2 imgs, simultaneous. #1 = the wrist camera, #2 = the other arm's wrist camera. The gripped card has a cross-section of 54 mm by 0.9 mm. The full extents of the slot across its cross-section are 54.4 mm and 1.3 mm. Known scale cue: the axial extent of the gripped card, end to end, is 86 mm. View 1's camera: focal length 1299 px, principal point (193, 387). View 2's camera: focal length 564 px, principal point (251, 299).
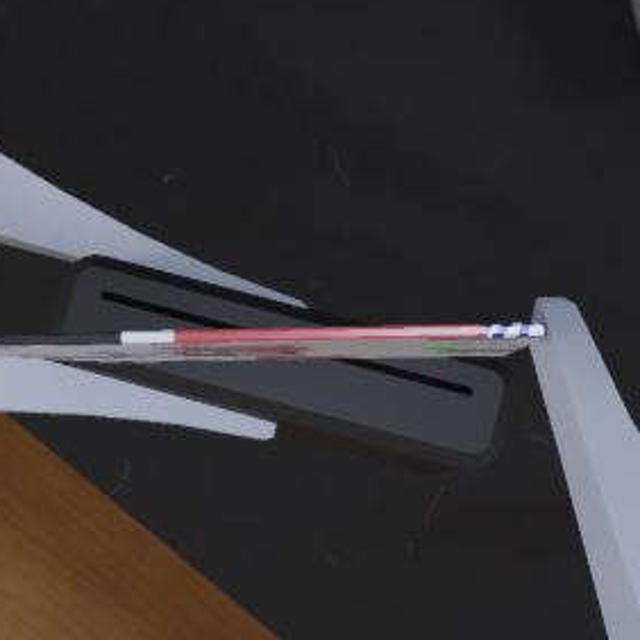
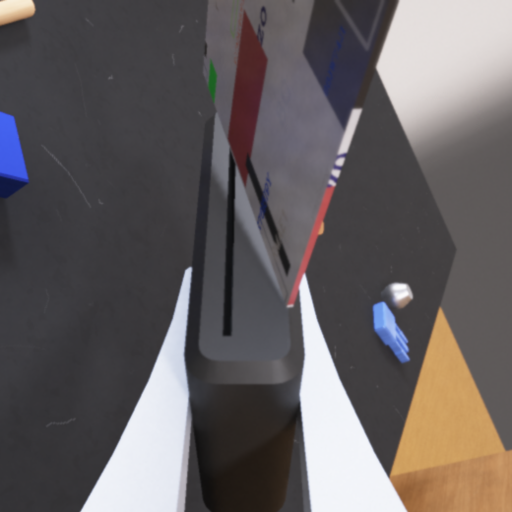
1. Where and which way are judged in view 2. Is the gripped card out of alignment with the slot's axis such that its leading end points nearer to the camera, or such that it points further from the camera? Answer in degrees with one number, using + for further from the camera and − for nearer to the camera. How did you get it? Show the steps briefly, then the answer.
If it were straight, the gripped card would be seen about 54° from end-on
It's seen about 48° from end-on
Its tail end leans 54 - 48 = 6° nearer to the camera, so its leading end points further from the camera
=> 6
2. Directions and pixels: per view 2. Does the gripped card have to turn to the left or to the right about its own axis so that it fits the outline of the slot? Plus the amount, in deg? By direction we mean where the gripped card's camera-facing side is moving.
15° left
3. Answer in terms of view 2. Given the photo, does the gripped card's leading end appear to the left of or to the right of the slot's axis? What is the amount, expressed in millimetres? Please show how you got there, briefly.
Leading end at (240, 172), slot at (231, 206)
Gap along the axis ≈ 4.6 mm
Pushed straight in, it lands at (241, 195)
Its miss has a component of 10.1 px to the right
Scale that way ≈ 5.96 px/mm
Offset = 10.1 / 5.96 = 1.7 mm
=> 1.7 mm right
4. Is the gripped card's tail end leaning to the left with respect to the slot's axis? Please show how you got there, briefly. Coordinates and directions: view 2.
Leading end at (240, 172)
20 mm back along its center line: (258, 61)
If it were straight, that would be at (240, 50)
The difference has a component of 17.9 px to the right
At about 7.35 px/mm, that's 17.9 / 7.35 = 2.4 mm
Its tail end leans asin(2.4 / 20) = 7° that way, so its leading end points to the left
=> No
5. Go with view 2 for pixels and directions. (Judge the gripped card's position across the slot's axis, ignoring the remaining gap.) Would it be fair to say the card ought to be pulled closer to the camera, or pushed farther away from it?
pulled
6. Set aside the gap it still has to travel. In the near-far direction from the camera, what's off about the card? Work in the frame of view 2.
It's too far from the camera.
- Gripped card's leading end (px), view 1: (303, 355)
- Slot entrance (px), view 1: (284, 342)
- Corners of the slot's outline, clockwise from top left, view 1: (109, 291), (466, 385), (463, 394), (106, 300)
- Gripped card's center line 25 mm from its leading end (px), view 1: (278, 352)
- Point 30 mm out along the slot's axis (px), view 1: (287, 313)
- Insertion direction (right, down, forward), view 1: [0.06, 0.08, 0.99]
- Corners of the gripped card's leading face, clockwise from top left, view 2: (204, 78), (209, 77), (289, 299), (283, 300)
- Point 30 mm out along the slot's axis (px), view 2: (227, 19)
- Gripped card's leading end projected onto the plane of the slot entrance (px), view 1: (302, 359)
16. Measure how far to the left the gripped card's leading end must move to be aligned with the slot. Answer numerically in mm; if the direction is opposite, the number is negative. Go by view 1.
2.5
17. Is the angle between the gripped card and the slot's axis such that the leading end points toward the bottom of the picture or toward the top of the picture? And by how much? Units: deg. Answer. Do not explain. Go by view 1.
5° up
